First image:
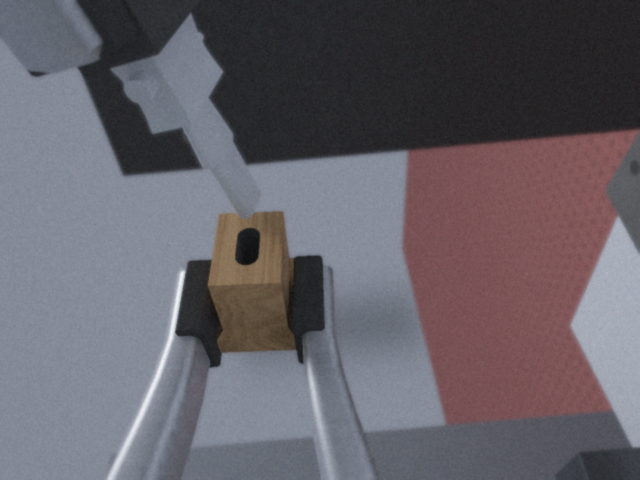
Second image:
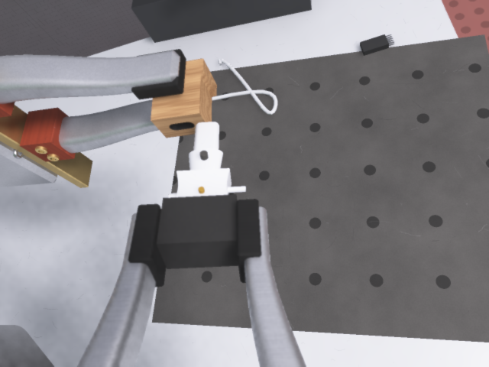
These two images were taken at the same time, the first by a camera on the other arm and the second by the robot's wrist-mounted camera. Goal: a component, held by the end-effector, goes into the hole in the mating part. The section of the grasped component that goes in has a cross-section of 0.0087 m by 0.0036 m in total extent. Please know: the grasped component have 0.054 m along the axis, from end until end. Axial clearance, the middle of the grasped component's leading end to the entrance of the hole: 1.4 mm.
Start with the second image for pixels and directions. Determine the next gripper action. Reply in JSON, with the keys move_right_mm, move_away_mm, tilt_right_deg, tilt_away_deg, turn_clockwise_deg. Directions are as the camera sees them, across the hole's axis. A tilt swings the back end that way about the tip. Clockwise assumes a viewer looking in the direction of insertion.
{"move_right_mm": -9.3, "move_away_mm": 3.6, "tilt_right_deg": 2, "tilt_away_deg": 18, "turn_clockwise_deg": -11}
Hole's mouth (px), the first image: (247, 246)
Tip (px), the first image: (250, 204)
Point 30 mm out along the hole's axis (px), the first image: (219, 118)
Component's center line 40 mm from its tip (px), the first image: (141, 20)
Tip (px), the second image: (207, 125)
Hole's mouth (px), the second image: (181, 126)
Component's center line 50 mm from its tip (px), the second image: (200, 244)
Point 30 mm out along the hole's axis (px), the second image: (178, 202)
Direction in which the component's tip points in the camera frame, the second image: [-0.02, -0.76, 0.65]
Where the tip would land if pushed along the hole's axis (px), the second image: (207, 122)
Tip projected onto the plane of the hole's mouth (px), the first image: (251, 209)
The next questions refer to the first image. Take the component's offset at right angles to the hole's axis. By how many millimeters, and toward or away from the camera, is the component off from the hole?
9.8 mm away from the camera.
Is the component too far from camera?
Yes
